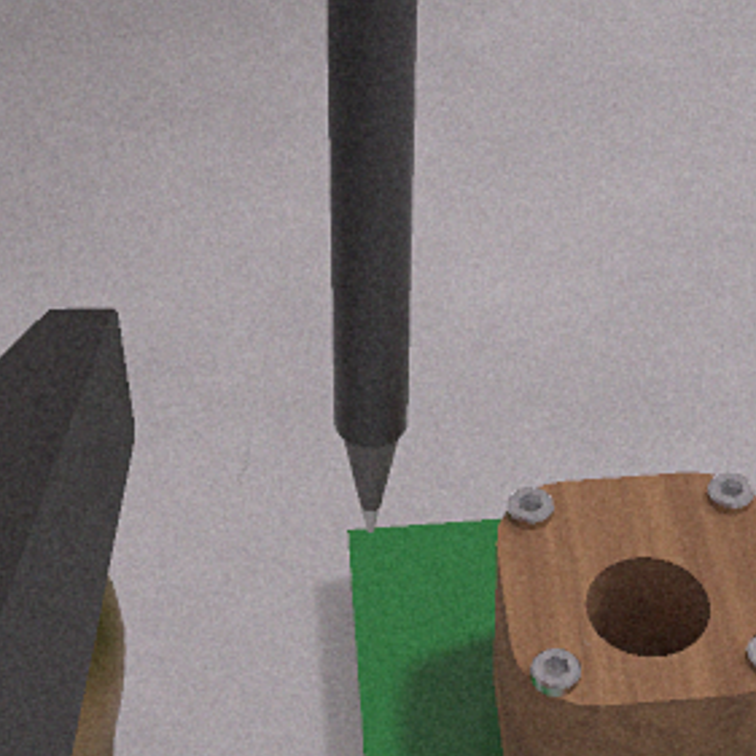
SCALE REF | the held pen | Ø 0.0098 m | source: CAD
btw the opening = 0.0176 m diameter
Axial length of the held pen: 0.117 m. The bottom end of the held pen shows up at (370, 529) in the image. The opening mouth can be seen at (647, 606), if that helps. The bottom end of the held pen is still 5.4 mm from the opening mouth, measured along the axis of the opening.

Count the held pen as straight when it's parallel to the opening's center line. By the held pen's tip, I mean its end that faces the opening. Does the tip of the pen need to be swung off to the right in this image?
Yes.
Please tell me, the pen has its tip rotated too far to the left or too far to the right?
Too far to the left.
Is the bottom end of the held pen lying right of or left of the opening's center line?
Left
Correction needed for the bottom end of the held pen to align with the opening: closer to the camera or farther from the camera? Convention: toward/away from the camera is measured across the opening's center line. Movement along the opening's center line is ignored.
Closer
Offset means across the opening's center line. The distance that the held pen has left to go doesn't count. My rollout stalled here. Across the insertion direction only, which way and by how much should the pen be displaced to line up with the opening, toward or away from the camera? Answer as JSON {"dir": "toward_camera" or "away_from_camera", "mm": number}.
{"dir": "toward_camera", "mm": 7.7}
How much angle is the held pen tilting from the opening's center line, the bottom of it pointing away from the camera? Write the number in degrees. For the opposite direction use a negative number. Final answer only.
-1
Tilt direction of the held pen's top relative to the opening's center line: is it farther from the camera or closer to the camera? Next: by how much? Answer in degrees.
1° farther
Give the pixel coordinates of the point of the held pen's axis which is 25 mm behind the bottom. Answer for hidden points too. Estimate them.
(370, 407)
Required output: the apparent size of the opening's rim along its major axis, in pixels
125
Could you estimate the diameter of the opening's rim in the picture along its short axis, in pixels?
99
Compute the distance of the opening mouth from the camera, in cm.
27.0 cm
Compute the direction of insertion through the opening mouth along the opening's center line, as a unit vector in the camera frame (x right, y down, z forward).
[-0.01, 0.67, 0.75]
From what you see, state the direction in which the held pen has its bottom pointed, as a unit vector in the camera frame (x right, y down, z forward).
[-0.04, 0.68, 0.73]
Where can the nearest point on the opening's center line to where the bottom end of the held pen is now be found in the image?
(650, 582)
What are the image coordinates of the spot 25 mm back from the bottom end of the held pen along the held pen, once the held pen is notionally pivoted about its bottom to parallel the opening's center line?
(364, 409)
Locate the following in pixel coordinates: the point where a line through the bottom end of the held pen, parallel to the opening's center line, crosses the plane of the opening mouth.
(371, 553)
